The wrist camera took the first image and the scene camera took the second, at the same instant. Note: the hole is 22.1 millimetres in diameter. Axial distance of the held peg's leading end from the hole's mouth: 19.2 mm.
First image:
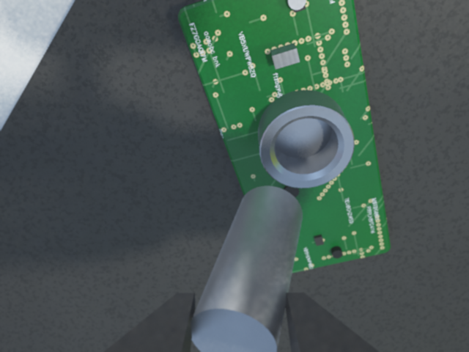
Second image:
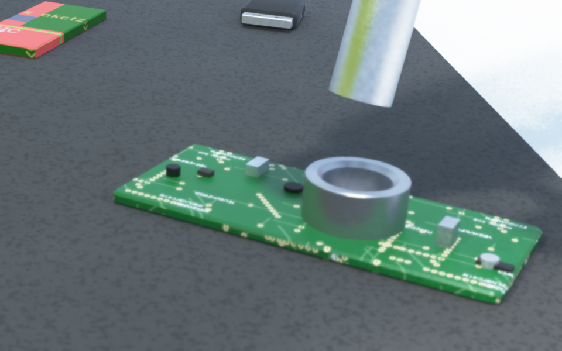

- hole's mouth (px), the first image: (306, 149)

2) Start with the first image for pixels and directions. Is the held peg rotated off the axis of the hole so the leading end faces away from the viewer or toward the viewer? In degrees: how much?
away, 4 deg

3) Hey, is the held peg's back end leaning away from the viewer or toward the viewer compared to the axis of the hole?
toward
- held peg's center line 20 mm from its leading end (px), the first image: (258, 254)
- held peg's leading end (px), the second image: (360, 97)

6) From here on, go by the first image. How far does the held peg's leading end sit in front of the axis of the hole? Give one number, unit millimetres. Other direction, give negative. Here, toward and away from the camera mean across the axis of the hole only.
-9
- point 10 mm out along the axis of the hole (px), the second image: (361, 144)
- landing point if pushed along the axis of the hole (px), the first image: (267, 179)
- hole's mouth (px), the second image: (358, 175)
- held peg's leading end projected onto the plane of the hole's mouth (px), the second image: (353, 154)
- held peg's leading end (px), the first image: (270, 212)
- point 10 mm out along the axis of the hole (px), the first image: (311, 164)
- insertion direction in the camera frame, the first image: [0.01, -0.54, 0.84]
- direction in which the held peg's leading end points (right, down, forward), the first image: [0.25, -0.52, 0.82]

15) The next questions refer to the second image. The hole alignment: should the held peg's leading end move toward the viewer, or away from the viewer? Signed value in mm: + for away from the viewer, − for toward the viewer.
-18

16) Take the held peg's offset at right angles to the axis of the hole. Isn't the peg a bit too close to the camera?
No
